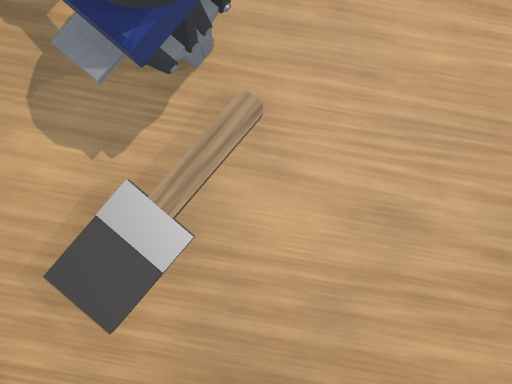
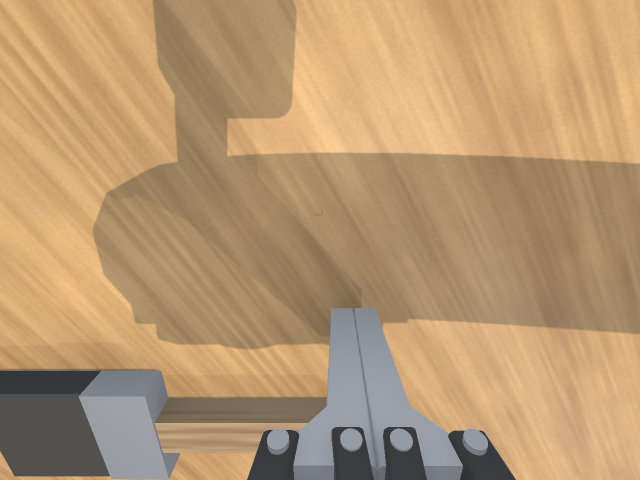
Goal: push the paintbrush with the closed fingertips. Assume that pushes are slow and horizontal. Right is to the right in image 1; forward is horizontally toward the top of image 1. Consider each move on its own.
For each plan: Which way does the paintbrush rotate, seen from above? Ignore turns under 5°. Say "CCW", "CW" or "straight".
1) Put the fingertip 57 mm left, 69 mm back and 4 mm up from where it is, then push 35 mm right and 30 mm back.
straight
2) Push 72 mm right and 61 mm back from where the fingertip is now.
CW
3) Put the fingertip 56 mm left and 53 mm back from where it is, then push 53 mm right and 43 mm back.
CW
